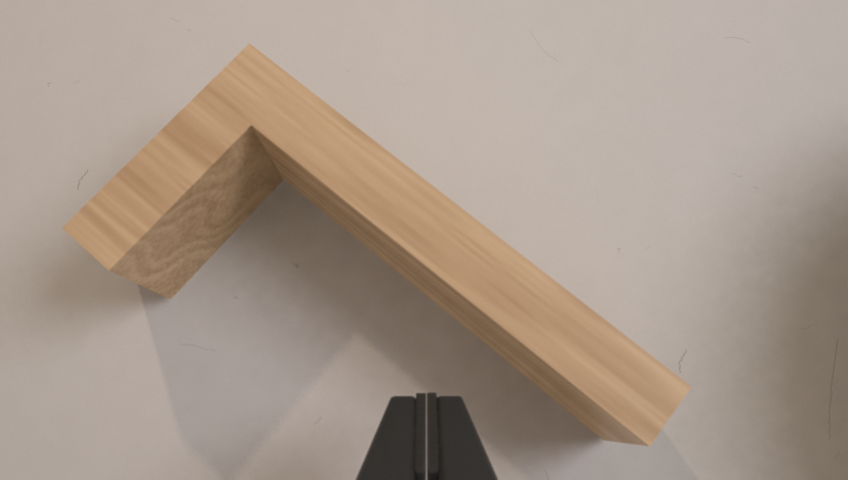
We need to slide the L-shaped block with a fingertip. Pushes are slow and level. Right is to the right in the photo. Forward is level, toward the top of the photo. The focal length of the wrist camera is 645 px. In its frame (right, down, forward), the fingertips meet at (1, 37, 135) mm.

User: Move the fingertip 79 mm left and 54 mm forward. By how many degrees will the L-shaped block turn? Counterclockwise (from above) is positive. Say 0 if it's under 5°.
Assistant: -13
